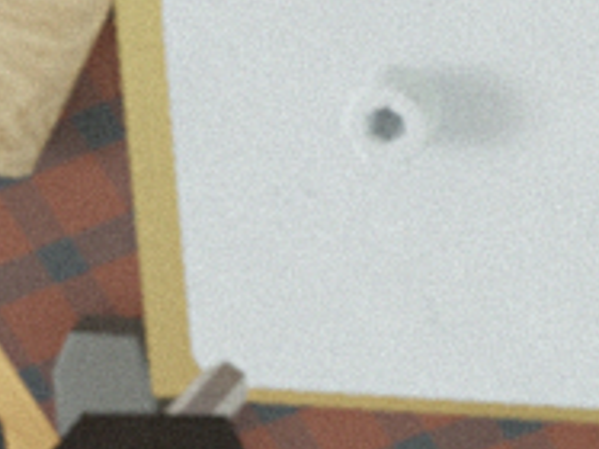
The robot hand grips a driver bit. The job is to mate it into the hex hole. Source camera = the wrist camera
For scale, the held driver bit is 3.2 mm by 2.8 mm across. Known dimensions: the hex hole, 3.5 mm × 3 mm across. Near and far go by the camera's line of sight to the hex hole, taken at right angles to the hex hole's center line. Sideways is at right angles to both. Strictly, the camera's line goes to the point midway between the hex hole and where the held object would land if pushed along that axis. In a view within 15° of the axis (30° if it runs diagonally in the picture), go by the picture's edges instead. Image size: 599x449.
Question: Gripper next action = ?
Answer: Swing the driver bit's back end 6.9° to the right, pivoting on its leading end. Shift the driver bit 0.9 mm to the right and 0.6 mm away from the viewer. Then guide it straight in.
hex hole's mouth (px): [386, 126]
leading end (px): [227, 380]
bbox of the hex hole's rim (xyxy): [368, 108, 405, 144]
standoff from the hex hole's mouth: 36.2 mm
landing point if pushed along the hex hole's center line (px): [380, 116]
